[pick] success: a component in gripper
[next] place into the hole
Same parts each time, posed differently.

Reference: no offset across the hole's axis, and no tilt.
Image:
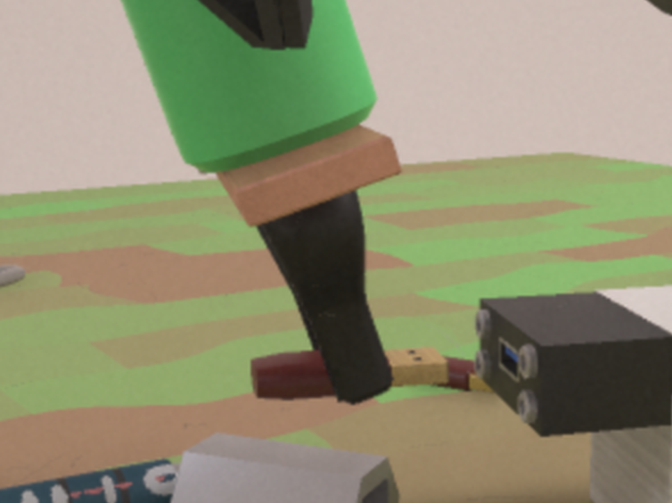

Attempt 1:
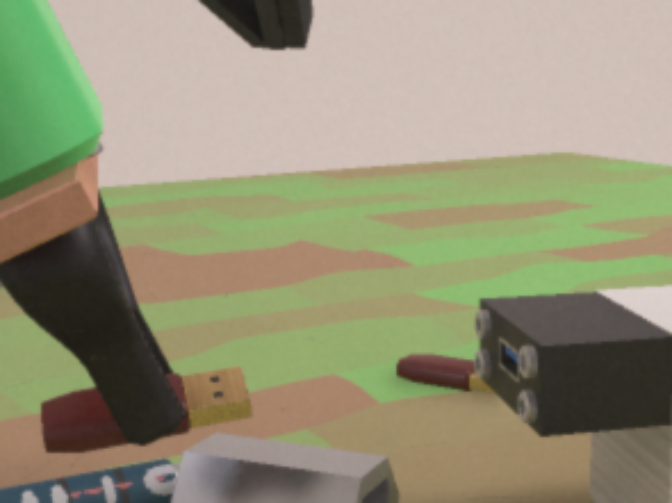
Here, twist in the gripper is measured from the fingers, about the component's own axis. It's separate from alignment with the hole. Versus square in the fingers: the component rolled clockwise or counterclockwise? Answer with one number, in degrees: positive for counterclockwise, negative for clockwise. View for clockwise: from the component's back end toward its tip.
-17

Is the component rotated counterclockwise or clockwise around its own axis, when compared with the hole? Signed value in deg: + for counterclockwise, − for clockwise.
-17
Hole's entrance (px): (508, 359)

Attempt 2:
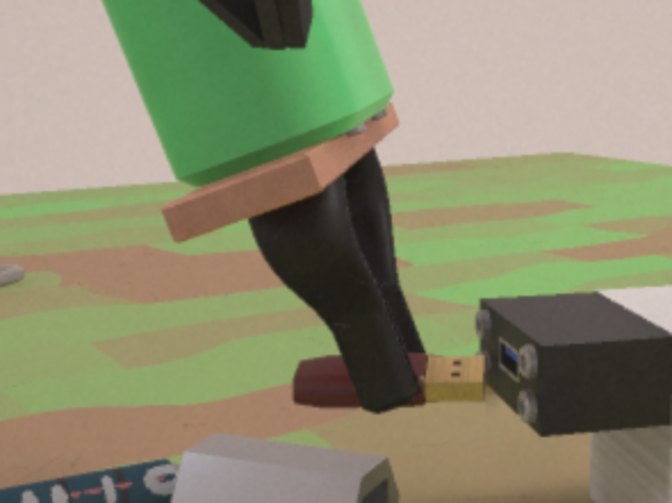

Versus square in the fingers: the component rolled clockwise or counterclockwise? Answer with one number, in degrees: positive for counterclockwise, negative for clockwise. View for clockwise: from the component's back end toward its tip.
-10

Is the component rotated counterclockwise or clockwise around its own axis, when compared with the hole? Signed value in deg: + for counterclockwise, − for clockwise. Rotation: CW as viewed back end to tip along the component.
-10
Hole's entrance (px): (508, 359)

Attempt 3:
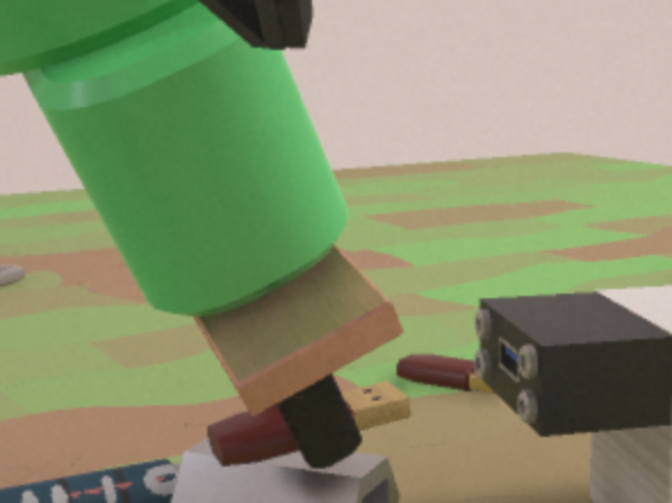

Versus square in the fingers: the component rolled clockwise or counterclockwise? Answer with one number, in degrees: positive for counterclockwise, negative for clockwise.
12

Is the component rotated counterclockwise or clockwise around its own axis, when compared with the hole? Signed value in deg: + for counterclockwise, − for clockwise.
0
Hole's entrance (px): (508, 359)

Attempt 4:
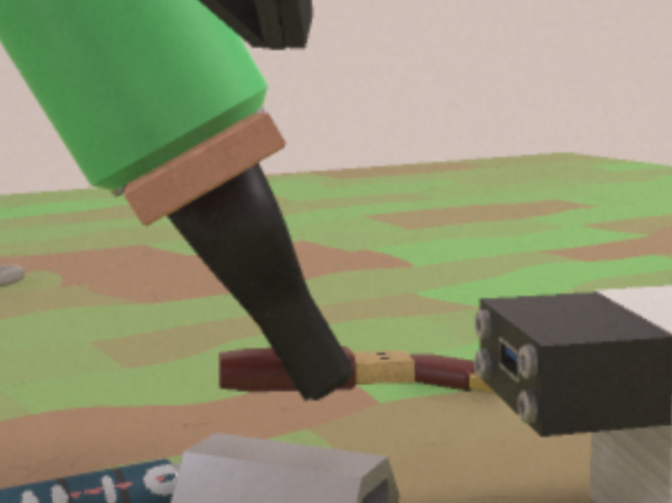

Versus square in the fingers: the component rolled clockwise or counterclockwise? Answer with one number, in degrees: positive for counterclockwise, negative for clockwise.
0

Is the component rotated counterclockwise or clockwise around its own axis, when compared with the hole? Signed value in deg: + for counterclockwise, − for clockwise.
5
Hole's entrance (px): (508, 359)

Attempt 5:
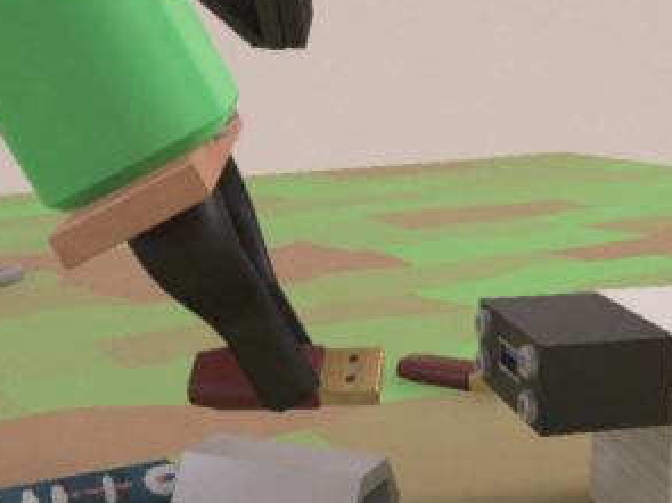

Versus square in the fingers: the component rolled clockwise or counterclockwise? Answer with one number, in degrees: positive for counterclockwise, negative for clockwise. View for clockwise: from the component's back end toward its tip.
-31

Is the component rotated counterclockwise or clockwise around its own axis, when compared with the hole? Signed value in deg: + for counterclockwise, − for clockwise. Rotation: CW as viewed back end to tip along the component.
-31
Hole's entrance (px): (508, 359)

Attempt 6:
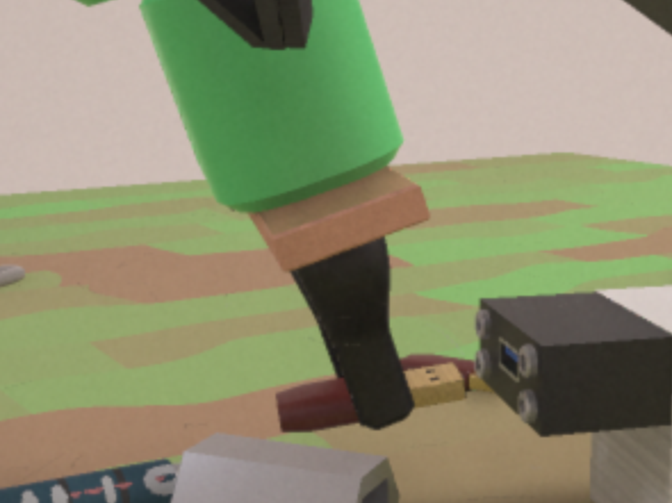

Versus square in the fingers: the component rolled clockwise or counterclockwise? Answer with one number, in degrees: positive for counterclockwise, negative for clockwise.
0

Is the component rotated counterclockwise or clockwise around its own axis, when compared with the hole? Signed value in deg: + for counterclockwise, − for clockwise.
-1
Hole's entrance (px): (508, 359)
